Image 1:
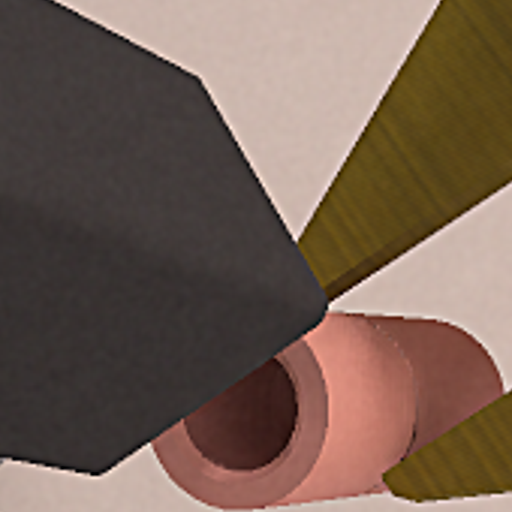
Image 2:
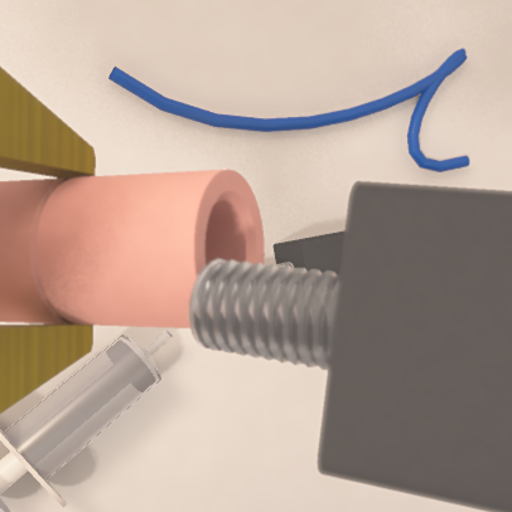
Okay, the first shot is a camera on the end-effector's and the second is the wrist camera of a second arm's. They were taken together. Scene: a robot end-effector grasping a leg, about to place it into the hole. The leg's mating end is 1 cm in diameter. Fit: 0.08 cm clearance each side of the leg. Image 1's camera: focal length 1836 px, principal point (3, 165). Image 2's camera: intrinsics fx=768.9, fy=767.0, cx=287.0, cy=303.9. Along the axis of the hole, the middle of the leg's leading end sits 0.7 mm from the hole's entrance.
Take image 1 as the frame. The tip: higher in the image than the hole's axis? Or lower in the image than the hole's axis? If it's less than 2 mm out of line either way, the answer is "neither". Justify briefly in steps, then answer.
Tip at (246, 309), hole at (233, 407)
Gap along the axis ≈ 0.7 mm
Pushed straight in, it lands at (250, 309)
Its miss has a component of 97.5 px toward the top of the picture
Scale that way ≈ 11.2 px/mm
Offset = 97.5 / 11.2 = 8.7 mm
So: higher
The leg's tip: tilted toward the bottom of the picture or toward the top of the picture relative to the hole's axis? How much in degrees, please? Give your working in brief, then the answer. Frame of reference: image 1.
Tip at (246, 309)
30 mm back along its center line: (72, 247)
If it were straight, that would be at (69, 296)
The difference has a component of 49.6 px toward the top of the picture
At about 13.14 px/mm, that's 49.6 / 13.14 = 3.8 mm
Its back end leans asin(3.8 / 30) = 7° that way, so its tip points toward the bottom of the picture
So: down, 7 degrees
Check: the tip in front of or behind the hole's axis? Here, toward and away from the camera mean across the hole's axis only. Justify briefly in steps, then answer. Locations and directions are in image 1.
Image 1: tip at (246, 309), hole at (233, 407)
Image 2: tip at (212, 303), hole at (232, 250)
Let g be the gap along the axis, d the offset away from image 1's camera, and s the offset downward in image 1
s ≈ -8.7 mm
In image 1 it looks -1.5 mm out along the axis: 0.45 g + 0.89 d + 0.05 s = -1.5
In image 2 it looks -2.3 mm out along the axis: 0.9 g + 0.34 d + 0.28 s = -2.3
Solving: g = 0.7 mm, d = -1.6 mm
So: in front
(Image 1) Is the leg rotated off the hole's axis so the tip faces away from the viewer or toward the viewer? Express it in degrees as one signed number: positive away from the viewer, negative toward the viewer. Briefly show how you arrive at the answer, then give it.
Tip at (246, 309)
30 mm back along its center line: (72, 247)
If it were straight, that would be at (69, 296)
The difference has a component of 0.1 px toward the viewer
At about 11.17 px/mm, that's 0.1 / 11.17 = 0.0 mm
Its back end leans asin(0.0 / 30) = 0° that way
So: 0
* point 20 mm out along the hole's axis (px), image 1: (121, 409)
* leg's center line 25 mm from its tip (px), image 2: (440, 336)
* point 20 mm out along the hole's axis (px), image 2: (403, 248)
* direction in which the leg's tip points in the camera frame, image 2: [-0.89, -0.12, 0.44]
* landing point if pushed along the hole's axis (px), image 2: (206, 303)
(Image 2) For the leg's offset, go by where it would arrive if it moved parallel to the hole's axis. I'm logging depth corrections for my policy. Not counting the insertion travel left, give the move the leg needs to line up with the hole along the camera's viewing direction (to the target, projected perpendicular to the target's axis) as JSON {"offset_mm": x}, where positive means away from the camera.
{"offset_mm": 6.5}
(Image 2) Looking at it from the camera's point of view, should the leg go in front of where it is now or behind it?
behind
